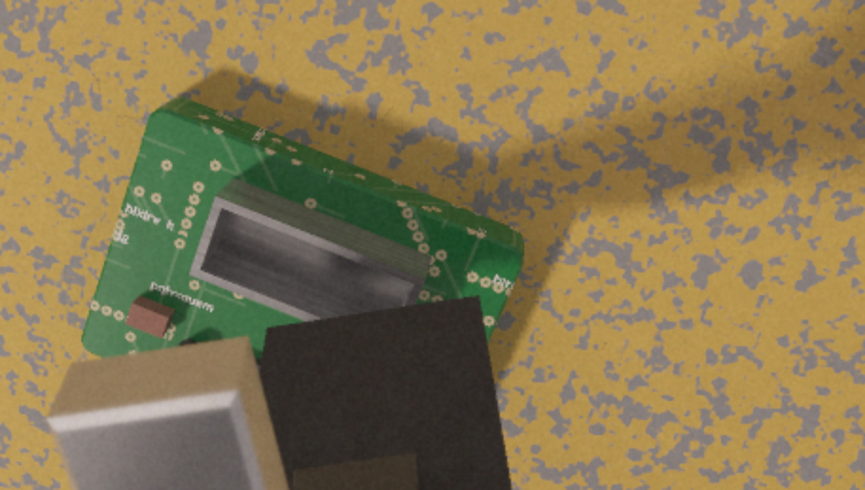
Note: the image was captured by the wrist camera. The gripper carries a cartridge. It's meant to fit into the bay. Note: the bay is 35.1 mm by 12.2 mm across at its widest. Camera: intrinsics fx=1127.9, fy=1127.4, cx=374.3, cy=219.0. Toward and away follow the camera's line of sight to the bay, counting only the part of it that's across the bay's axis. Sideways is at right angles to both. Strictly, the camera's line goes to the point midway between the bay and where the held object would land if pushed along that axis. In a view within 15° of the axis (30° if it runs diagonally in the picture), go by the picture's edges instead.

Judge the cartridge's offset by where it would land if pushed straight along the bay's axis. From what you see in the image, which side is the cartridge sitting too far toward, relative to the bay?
The right
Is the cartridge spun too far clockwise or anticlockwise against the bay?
anticlockwise
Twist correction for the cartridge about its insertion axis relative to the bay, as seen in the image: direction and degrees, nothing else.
clockwise 30°
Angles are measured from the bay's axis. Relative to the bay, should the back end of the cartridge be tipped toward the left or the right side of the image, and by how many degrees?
Toward the left side, 10 degrees
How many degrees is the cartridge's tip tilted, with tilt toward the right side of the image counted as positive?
-10°
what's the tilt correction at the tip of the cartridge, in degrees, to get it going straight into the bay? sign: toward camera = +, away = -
-5°
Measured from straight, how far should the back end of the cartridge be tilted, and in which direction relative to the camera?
5°, toward the camera
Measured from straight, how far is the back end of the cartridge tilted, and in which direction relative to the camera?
5°, away from the camera
